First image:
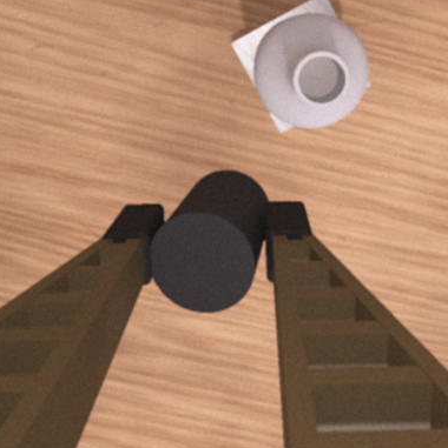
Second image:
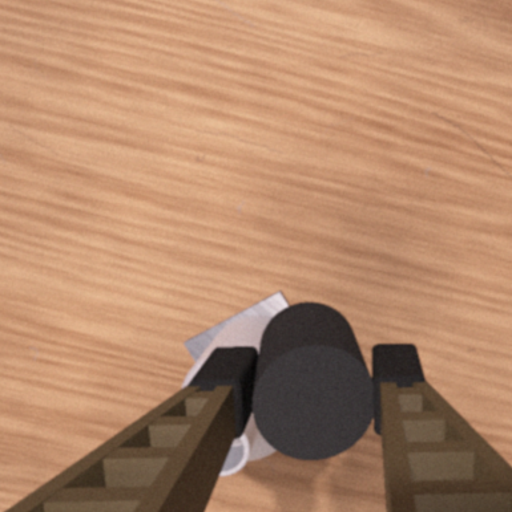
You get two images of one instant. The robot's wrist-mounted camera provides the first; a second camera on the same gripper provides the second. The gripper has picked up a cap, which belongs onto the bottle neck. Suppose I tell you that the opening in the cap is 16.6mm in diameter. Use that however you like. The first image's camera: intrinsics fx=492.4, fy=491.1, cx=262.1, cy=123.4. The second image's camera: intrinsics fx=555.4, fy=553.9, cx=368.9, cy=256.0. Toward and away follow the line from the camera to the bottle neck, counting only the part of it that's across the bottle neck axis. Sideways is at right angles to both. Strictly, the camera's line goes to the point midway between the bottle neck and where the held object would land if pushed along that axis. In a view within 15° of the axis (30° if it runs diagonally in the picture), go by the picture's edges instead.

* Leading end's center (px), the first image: x=228, y=209
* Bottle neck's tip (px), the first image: x=321, y=79
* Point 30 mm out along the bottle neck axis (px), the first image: x=342, y=95
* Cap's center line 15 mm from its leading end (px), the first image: x=215, y=235
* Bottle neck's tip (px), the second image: x=219, y=449
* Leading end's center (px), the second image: x=308, y=347
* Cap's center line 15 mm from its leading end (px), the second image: x=311, y=374
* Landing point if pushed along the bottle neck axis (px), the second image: x=313, y=330
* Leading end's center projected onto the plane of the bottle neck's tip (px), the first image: x=231, y=194
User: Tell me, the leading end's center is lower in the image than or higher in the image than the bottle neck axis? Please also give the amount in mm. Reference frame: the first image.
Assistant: 30.7 mm lower
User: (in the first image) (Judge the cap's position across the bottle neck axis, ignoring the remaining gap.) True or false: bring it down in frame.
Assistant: False
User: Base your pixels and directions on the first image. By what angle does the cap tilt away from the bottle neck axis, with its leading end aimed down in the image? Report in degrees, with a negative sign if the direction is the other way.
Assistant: -1
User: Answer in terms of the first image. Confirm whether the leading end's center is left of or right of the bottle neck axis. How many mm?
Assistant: 23.7 mm left
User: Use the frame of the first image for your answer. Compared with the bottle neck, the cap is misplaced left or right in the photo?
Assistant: Left
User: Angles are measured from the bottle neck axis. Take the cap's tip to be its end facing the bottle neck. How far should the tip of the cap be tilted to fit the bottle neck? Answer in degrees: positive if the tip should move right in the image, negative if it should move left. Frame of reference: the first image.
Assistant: -8°
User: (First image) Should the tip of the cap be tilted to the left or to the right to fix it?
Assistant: The tip should be tilted to the left.
